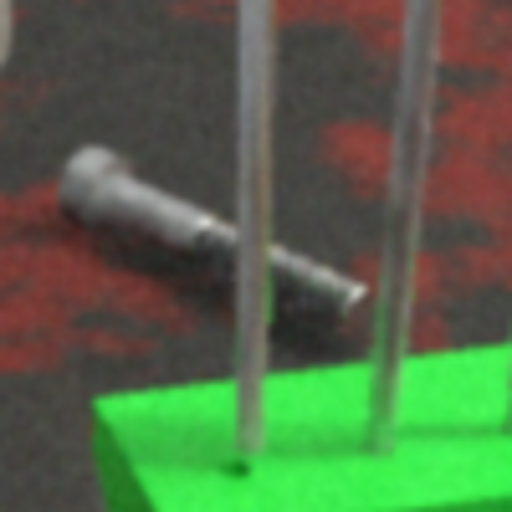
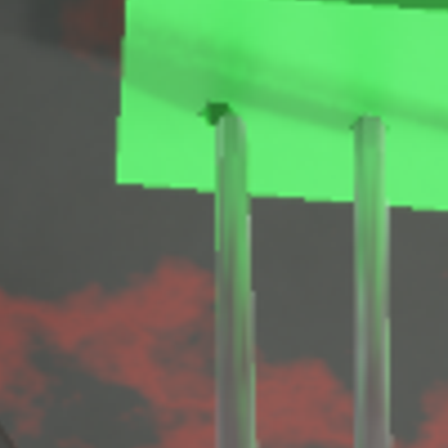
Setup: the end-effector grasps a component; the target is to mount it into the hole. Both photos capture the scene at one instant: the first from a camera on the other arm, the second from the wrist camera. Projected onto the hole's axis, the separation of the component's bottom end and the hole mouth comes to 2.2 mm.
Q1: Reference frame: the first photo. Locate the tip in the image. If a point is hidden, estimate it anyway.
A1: [248, 449]
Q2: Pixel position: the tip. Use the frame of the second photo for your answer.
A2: [231, 126]
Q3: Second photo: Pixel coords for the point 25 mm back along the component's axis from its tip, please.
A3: [233, 239]
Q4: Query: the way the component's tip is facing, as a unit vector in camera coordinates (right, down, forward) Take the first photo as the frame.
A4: [0.01, 0.97, 0.23]
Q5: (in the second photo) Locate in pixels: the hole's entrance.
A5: [217, 115]
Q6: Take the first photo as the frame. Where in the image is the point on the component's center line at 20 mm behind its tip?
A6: [252, 282]
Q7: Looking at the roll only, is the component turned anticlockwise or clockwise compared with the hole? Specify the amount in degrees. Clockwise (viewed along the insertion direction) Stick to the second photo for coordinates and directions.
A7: Hard to tell from this view: somewhere between 32° clockwise and 11° anticlockwise. I'd look again from closer, or from another side.
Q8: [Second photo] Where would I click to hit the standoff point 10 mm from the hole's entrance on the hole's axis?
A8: [214, 171]
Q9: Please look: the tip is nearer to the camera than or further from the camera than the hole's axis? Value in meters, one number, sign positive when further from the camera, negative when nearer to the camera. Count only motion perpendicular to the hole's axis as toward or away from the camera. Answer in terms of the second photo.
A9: -0.0003
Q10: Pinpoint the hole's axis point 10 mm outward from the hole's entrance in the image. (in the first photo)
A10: [240, 394]
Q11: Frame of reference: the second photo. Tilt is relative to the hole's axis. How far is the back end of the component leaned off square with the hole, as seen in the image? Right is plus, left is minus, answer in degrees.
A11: 2°
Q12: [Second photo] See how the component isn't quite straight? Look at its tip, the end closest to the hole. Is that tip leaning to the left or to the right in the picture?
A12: Left
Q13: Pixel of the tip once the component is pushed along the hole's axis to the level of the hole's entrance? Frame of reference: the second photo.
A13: [231, 114]
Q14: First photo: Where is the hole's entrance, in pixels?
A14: [235, 469]
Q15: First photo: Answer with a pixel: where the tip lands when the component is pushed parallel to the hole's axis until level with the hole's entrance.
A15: [247, 465]
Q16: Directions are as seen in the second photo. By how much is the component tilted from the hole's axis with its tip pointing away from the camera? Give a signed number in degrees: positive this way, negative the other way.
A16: 11
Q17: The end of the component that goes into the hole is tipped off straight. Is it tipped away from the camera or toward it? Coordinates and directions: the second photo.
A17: away
